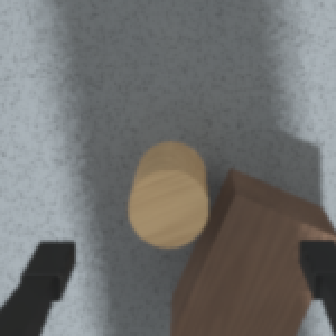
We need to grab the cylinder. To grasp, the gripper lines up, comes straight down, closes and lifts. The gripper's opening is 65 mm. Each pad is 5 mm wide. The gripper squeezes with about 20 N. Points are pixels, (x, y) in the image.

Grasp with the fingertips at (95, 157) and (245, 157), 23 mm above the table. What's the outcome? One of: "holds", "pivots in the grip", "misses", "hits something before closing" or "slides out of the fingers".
slides out of the fingers
